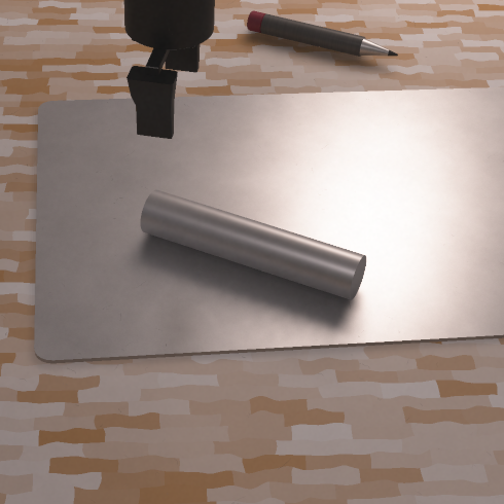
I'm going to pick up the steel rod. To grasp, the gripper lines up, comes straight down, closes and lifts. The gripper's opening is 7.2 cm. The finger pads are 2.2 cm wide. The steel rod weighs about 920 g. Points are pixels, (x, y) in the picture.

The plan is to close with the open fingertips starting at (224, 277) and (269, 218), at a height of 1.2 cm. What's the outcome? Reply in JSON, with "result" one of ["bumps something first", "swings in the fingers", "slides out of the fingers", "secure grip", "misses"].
{"result": "secure grip"}
